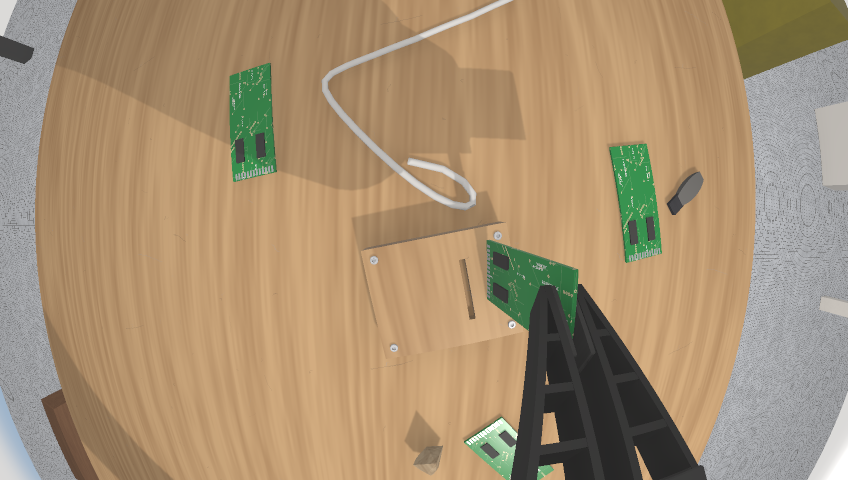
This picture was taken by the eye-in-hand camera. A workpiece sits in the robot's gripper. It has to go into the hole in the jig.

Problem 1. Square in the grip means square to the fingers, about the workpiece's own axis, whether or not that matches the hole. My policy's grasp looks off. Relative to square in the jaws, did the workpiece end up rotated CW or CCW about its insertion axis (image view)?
CCW
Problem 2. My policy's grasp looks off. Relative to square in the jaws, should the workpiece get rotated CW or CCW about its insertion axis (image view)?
CW
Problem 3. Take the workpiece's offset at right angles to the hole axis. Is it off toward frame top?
Yes
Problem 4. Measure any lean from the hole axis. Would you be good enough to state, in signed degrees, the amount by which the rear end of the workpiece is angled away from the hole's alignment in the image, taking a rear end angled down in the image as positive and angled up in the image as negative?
+3°
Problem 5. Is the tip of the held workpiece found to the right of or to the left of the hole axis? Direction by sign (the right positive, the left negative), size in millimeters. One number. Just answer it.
10
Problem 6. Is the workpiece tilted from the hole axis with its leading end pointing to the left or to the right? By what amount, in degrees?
12° left
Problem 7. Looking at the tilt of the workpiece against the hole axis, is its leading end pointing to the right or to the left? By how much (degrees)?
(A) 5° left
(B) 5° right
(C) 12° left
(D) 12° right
C
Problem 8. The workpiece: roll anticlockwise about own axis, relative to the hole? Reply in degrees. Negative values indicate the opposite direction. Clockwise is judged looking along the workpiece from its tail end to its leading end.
-9
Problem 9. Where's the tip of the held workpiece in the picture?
(488, 269)
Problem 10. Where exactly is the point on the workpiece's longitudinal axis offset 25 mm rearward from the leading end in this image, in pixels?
(511, 282)
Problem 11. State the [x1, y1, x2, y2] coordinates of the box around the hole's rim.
[458, 258, 475, 319]
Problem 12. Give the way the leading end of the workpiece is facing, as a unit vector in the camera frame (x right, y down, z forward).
[-0.20, -0.13, 0.97]
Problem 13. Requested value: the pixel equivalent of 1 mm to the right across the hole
2.1
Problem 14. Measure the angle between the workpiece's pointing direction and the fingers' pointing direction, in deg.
35
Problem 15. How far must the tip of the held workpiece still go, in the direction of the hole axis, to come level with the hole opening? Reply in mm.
Hard to tell when looking along the axis: about 0 to 4 mm. A look from the side would settle it.
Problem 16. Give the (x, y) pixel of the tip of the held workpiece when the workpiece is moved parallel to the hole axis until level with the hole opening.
(487, 269)
